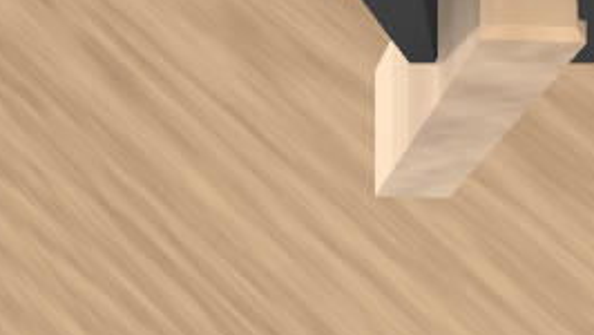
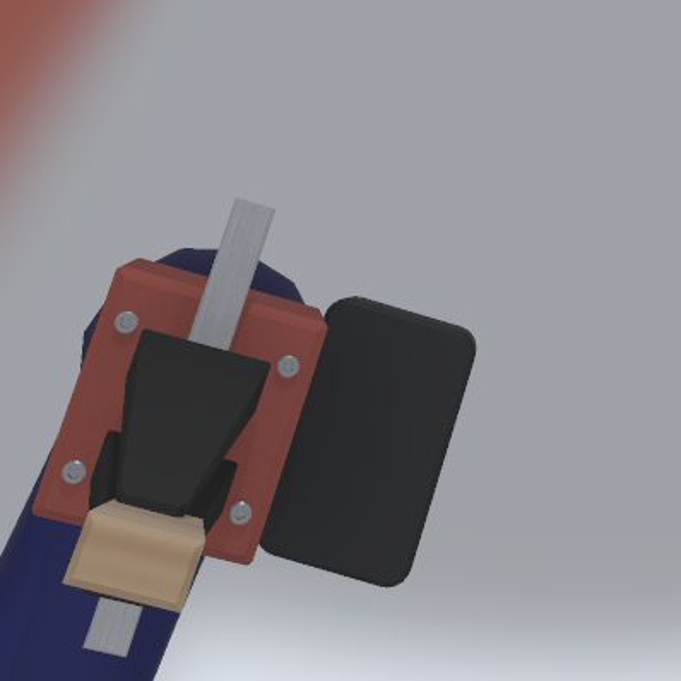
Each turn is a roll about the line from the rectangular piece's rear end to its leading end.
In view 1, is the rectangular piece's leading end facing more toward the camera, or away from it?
Away
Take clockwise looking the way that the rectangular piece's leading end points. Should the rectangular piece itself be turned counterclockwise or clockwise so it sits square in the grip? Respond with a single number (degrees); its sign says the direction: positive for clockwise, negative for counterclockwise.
1
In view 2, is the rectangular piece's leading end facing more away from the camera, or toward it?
Toward
